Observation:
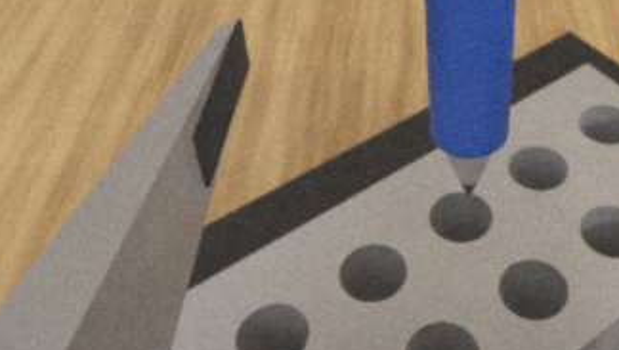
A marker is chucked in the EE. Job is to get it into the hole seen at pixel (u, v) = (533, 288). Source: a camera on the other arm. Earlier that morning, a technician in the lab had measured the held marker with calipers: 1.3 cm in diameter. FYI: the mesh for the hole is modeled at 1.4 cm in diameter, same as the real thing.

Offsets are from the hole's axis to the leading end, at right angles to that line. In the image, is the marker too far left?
Yes
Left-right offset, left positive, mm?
13 mm
